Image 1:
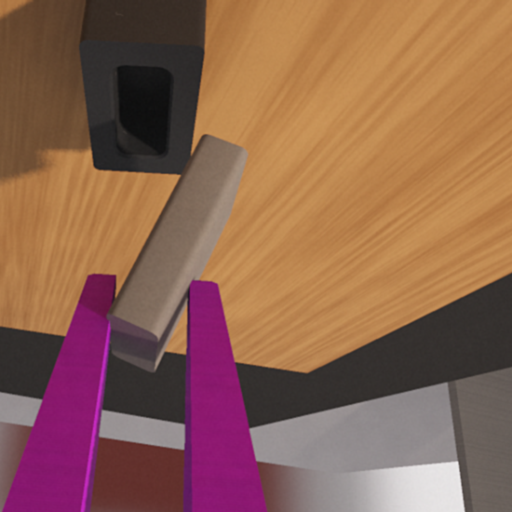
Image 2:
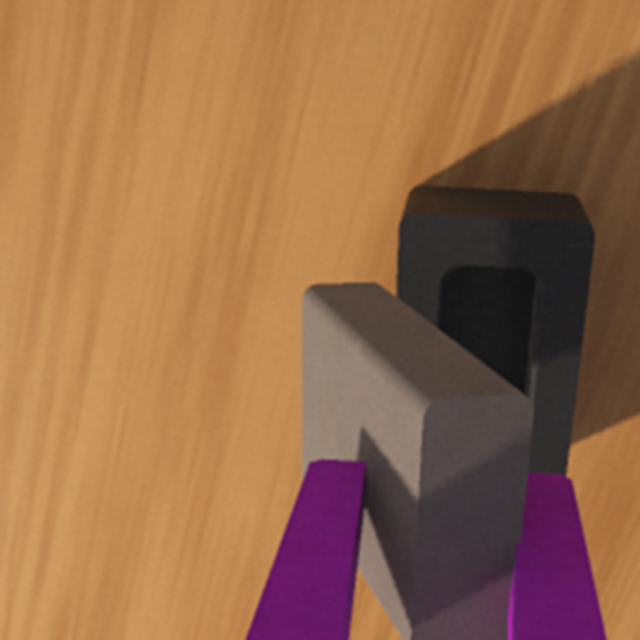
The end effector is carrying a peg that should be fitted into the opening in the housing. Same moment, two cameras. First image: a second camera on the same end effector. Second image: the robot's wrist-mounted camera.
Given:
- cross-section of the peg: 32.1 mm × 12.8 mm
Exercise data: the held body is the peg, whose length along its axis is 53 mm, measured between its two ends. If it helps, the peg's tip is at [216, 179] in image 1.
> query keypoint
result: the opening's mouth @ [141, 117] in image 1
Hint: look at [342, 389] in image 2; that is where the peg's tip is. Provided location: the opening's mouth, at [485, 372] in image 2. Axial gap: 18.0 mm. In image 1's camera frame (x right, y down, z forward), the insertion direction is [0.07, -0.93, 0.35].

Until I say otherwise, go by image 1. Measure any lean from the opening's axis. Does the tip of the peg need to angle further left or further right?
Further left
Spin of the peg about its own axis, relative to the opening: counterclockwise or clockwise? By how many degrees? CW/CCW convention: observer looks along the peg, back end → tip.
0°
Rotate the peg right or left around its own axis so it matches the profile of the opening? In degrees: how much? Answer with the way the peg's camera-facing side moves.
0°
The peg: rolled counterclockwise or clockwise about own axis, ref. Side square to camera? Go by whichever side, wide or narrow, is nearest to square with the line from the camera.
counterclockwise
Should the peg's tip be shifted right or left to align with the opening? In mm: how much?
22.0 mm left
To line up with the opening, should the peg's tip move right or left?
left
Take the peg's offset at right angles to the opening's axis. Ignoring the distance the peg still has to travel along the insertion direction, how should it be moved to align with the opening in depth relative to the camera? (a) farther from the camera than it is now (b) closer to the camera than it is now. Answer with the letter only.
b
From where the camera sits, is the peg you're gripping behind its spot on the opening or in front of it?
Behind
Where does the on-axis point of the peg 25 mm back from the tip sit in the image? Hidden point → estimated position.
[179, 252]
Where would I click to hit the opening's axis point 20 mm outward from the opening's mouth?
[136, 176]
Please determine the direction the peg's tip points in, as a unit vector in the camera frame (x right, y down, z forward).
[0.43, -0.85, 0.30]
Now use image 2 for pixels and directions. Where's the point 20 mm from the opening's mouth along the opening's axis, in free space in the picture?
[486, 414]
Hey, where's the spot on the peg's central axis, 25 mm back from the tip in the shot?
[392, 446]
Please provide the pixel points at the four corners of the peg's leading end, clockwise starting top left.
[302, 283], [386, 281], [379, 483], [301, 490]
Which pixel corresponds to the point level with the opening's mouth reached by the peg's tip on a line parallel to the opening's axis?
[354, 353]
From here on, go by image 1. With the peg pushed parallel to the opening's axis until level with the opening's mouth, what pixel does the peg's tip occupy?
[218, 126]
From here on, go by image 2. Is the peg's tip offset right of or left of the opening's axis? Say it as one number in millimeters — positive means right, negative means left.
-22.1
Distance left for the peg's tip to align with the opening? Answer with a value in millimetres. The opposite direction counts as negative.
-22.1
